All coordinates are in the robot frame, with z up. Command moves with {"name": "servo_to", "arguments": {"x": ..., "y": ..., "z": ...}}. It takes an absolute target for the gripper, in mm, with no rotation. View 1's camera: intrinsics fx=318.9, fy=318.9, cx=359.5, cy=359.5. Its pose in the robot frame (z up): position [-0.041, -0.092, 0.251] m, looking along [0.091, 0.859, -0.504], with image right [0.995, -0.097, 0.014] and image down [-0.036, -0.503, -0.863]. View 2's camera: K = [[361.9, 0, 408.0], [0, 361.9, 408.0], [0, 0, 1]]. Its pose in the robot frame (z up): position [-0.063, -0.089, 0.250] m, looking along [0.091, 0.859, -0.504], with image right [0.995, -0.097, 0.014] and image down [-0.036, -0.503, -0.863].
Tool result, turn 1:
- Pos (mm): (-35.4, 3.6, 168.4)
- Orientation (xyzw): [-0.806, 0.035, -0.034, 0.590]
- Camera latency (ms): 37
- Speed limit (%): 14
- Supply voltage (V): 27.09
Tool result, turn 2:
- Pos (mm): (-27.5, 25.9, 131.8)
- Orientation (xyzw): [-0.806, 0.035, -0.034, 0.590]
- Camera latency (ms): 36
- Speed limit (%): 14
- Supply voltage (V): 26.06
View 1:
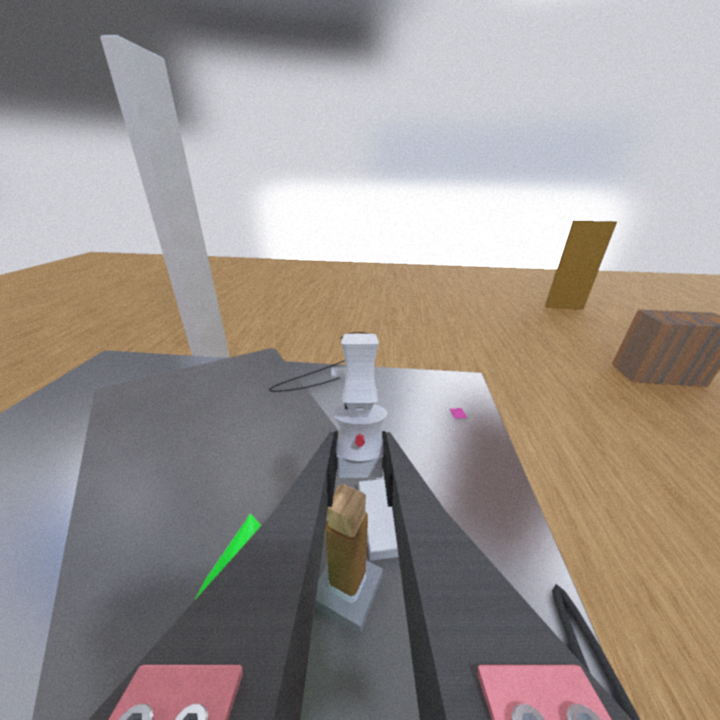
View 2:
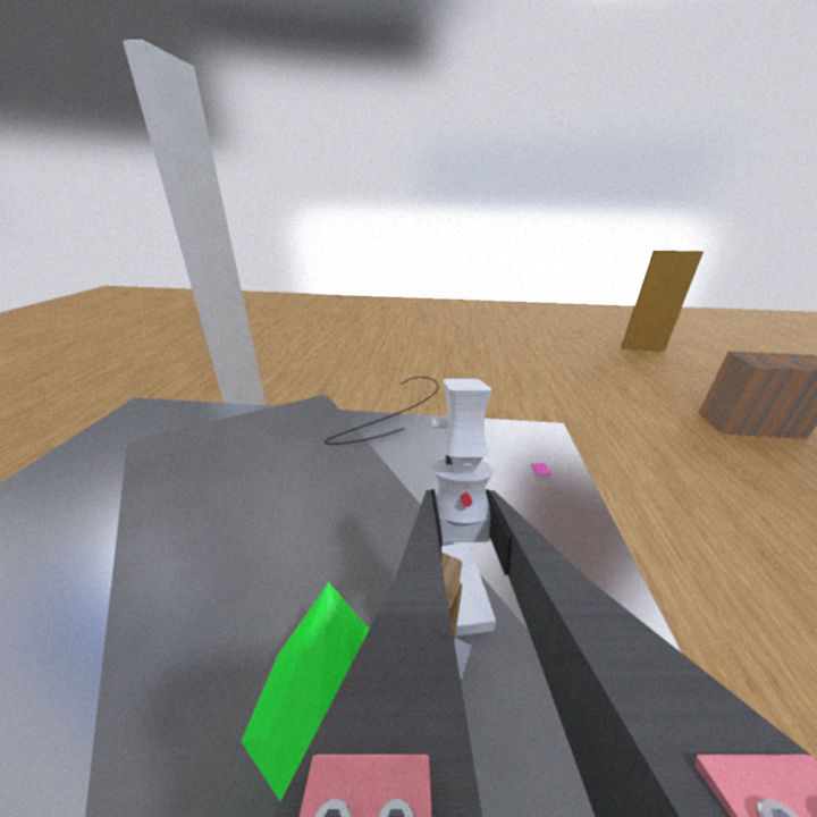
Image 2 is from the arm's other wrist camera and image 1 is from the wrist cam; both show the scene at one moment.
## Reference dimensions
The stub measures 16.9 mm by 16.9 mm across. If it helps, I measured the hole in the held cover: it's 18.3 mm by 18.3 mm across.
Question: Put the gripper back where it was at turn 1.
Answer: {"name": "servo_to", "arguments": {"x": -35.4, "y": 3.6, "z": 168.4}}

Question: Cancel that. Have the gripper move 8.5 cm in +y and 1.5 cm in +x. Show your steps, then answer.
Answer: Now at (-27.5, 25.9, 131.8)
Move by (15.0, 85.0, 0.0)
x: -27.5 + 15.0 = -12.5
y: 25.9 + 85.0 = 110.9
z: 131.8 + 0.0 = 131.8
=> {"name": "servo_to", "arguments": {"x": -12.5, "y": 110.9, "z": 131.8}}
